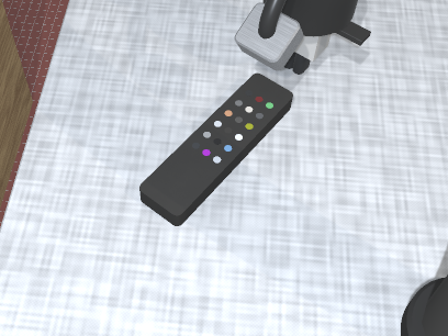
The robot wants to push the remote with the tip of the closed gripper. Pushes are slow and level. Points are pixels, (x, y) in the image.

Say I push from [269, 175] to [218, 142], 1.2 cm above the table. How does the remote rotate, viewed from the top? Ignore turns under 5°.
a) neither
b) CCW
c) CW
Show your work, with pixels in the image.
In the image, it goes mostly left.
The center of mass is at [219, 144].
The push's line passes through the center of mass.
Pushing left, through the center of mass, slides it with almost no turn.
Answer: a
